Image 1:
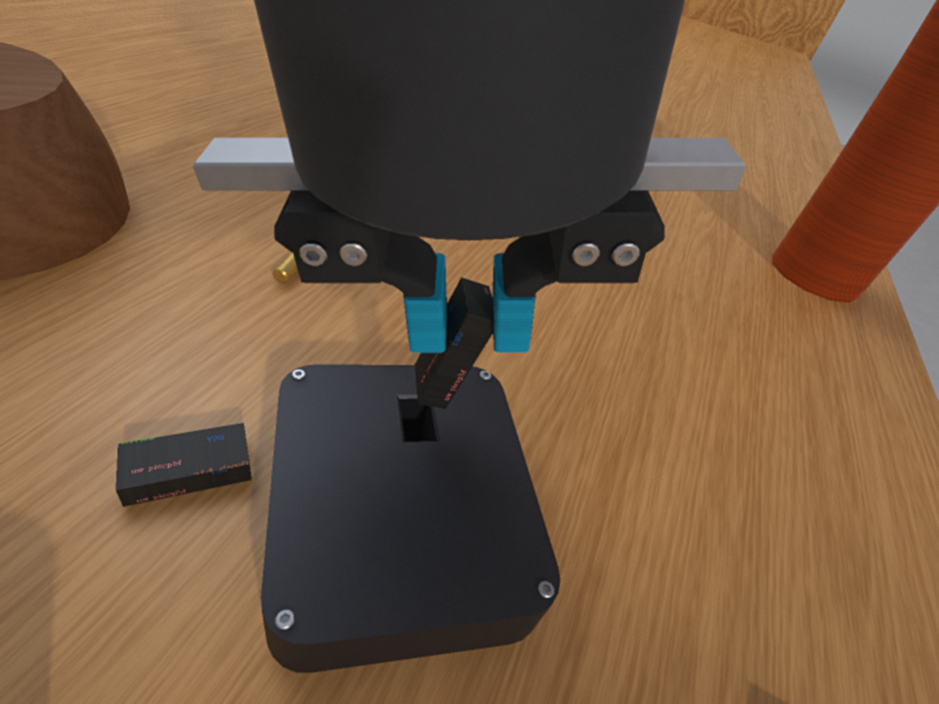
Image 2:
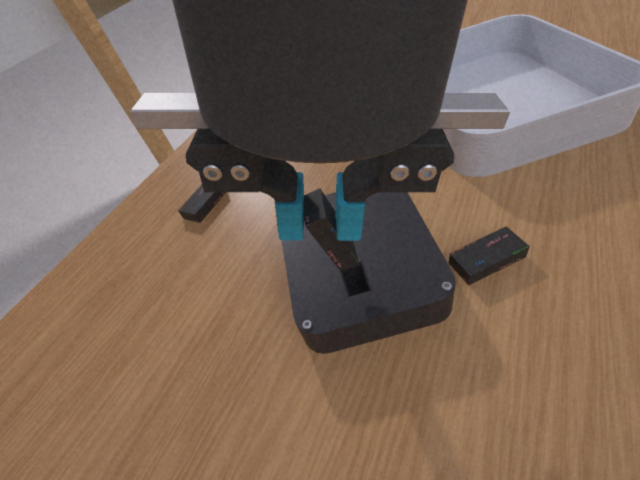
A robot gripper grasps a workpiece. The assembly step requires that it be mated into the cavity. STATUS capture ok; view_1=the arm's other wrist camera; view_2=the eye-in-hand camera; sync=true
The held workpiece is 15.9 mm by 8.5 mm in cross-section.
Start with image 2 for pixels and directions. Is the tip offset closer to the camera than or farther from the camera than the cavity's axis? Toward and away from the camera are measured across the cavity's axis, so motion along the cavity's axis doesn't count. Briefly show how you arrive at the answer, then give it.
Image 2: tip at [346, 254], cavity at [354, 277]
Image 1: tip at [429, 386], cavity at [417, 417]
Let g be the gap along the axis, d the offset away from image 2's camera, and s the offset to the right in image 2
s ≈ -1.1 mm
In image 2 it looks 10.6 mm out along the axis: 0.59 g + 0.81 d = 10.6
In image 1 it looks 9.5 mm out along the axis: 0.64 g - 0.75 d - 0.16 s = 9.5
Solving: g = 16.1 mm, d = 1.3 mm
So: farther
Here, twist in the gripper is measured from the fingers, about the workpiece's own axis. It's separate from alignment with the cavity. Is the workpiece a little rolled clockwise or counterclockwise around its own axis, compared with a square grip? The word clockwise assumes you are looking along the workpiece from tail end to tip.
counterclockwise
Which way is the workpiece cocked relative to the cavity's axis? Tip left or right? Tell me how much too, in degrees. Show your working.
Tip at [346, 254]
30 mm back along its center line: [316, 212]
If it were straight, that would be at [335, 204]
The difference has a component of 19.6 px left
At about 2.66 px/mm, that's 19.6 / 2.66 = 7.4 mm
Its tail end leans asin(7.4 / 30) = 14° that way, so its tip points right
So: right, 14°
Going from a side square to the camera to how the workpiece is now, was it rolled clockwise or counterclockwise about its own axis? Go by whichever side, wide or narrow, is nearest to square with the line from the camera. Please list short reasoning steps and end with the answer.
Across its tip, its midline runs from [338, 257] to [355, 250]
Square to the camera, that would run from [338, 259] to [354, 248]
So it's rolled about 17° clockwise
So: clockwise
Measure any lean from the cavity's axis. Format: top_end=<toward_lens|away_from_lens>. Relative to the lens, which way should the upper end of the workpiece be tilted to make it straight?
top_end=away_from_lens
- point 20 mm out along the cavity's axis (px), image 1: [427, 373]
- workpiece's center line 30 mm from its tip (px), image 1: [473, 309]
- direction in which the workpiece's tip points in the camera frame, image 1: [-0.43, 0.70, 0.57]
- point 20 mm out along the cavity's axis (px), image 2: [348, 250]
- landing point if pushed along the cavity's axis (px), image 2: [351, 275]
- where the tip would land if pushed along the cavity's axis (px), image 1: [421, 421]
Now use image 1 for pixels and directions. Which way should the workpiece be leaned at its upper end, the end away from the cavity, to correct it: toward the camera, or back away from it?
Toward the camera
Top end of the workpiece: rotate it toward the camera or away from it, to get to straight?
Toward
